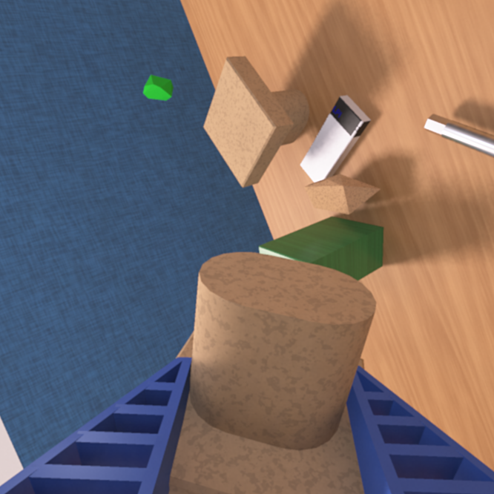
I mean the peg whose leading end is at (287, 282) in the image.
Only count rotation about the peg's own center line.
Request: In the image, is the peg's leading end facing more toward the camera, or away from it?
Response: Toward
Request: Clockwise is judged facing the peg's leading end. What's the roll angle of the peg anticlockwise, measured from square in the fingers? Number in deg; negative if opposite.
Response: -11
